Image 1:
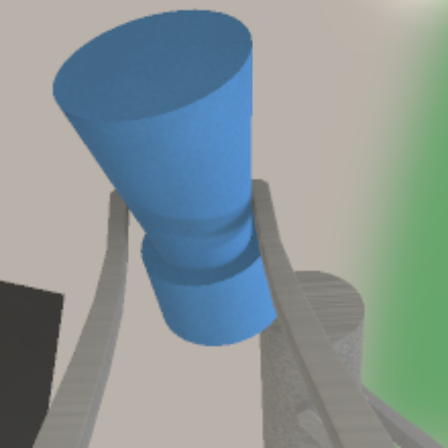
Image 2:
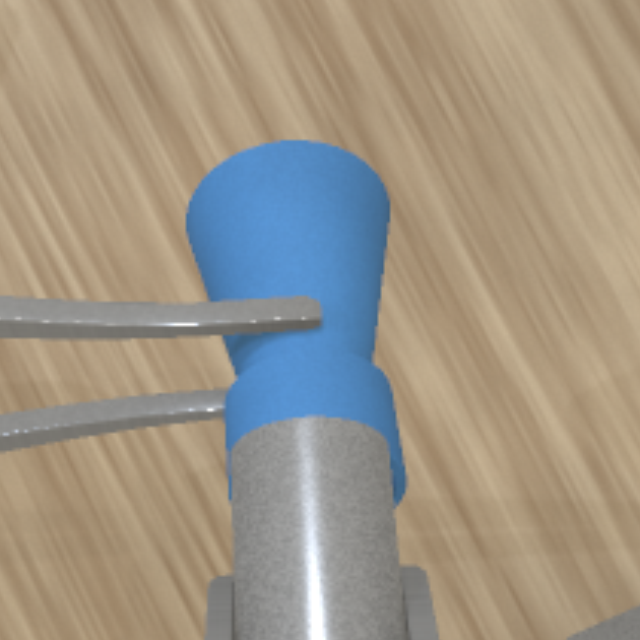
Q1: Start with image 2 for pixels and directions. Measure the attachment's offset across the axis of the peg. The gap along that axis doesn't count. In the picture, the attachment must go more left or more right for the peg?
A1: More left
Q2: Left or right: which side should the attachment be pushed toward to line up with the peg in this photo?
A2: left
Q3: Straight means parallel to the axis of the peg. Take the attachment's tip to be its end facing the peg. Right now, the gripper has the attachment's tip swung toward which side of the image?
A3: Right
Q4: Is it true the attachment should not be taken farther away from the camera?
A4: Yes
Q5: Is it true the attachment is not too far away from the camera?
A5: No
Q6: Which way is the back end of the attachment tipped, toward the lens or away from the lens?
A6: Away from the lens
